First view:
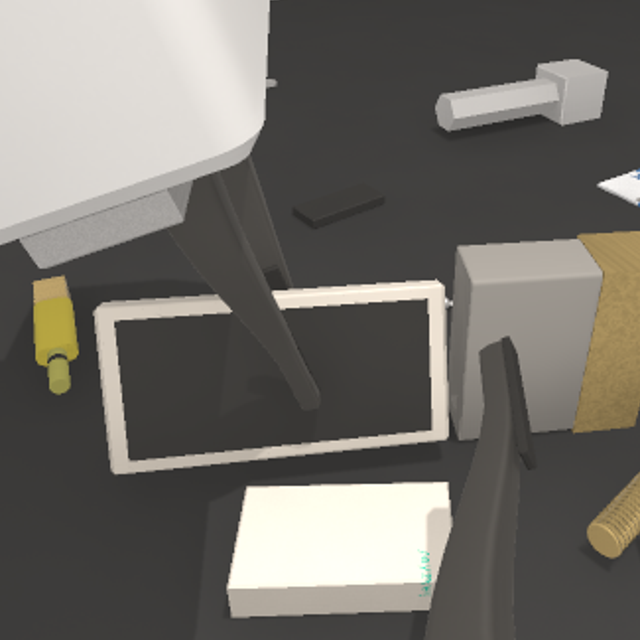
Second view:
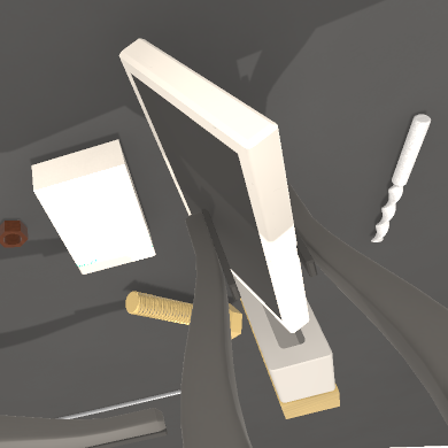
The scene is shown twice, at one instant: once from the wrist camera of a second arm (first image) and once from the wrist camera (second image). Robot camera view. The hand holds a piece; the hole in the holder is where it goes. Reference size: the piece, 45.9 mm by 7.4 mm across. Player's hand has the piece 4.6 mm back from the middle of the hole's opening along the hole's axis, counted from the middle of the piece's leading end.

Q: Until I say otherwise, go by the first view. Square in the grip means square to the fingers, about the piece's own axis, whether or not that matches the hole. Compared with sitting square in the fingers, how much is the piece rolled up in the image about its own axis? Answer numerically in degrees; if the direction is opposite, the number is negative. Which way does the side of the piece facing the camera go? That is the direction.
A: 22

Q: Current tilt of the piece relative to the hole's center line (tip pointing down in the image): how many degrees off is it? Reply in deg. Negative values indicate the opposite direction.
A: 0

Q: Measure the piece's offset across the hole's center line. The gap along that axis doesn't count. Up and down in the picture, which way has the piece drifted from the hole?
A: Down

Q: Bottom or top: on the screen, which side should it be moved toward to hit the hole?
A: top

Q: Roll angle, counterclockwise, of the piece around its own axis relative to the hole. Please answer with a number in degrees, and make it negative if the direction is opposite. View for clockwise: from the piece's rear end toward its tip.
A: 22

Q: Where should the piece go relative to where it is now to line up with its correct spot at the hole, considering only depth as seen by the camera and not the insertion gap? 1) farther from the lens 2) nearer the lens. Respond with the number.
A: 1

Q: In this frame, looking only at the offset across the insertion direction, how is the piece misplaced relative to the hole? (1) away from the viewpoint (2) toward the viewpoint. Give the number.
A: 2
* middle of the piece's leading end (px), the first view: (445, 359)
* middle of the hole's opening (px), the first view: (457, 346)
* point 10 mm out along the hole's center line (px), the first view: (424, 349)
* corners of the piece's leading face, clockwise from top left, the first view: (441, 283), (444, 287), (448, 435), (445, 428)
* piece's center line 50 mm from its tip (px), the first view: (267, 375)
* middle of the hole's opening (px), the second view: (265, 281)
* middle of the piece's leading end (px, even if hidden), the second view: (249, 277)
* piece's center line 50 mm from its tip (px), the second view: (222, 194)
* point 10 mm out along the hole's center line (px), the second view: (261, 267)
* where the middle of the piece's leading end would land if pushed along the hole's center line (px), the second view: (251, 283)
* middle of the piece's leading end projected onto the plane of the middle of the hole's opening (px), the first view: (460, 358)

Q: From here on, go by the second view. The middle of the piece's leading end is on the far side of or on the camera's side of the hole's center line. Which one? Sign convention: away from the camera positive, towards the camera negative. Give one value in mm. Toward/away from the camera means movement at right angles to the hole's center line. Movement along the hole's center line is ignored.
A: 0.3
